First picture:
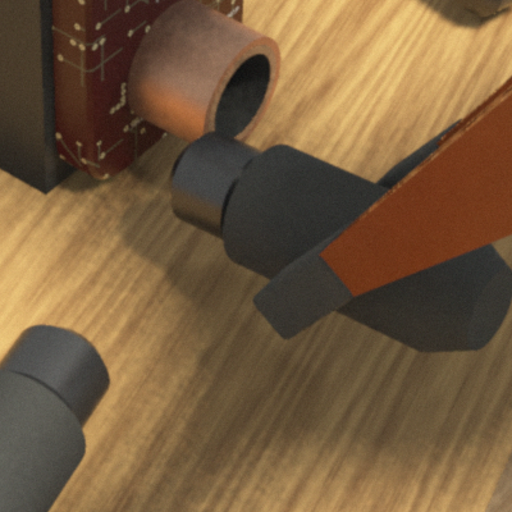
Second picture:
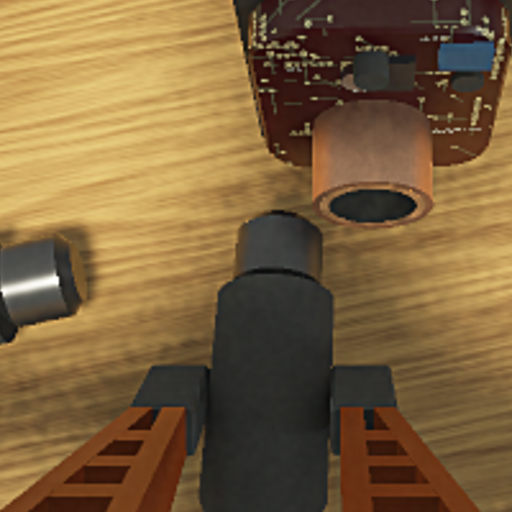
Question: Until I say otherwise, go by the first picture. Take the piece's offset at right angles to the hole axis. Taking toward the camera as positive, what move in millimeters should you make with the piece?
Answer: -8 mm

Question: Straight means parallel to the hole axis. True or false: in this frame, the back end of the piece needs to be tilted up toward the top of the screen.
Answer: False

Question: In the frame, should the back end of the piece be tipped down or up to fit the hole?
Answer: down

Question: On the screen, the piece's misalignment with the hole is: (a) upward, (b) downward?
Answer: (b) downward

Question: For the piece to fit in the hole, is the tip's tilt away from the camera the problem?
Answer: Yes

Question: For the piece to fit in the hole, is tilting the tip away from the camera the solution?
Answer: No
